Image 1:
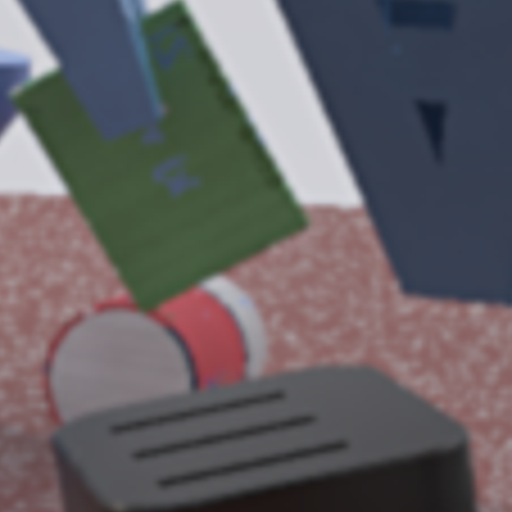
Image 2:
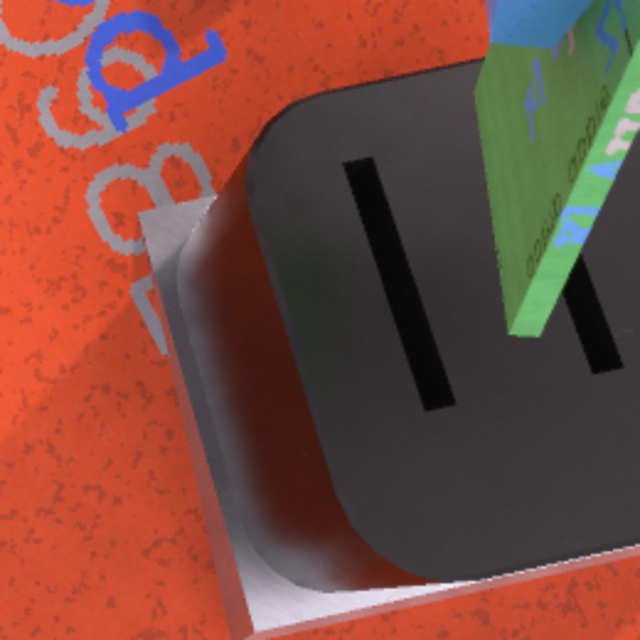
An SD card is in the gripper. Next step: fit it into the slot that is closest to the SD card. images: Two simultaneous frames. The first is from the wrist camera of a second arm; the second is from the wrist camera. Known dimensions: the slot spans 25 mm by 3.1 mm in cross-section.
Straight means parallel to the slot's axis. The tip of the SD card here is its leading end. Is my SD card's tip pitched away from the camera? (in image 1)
Yes.

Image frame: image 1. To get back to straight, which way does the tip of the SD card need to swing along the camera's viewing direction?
Toward the camera

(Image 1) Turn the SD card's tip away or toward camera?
toward

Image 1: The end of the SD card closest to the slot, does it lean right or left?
It leans right.

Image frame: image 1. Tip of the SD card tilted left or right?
Right
